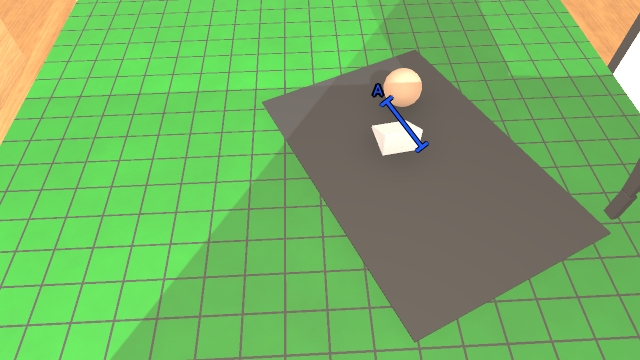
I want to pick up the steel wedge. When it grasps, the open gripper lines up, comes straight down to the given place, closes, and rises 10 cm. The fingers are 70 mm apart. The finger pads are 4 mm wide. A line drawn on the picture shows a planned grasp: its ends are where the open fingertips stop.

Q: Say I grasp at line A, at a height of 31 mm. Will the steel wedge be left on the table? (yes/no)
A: yes
